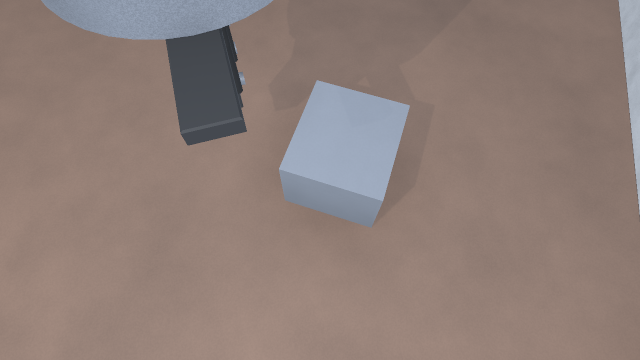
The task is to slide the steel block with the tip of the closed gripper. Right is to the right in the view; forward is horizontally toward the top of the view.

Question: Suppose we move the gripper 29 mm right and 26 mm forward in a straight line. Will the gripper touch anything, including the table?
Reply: No
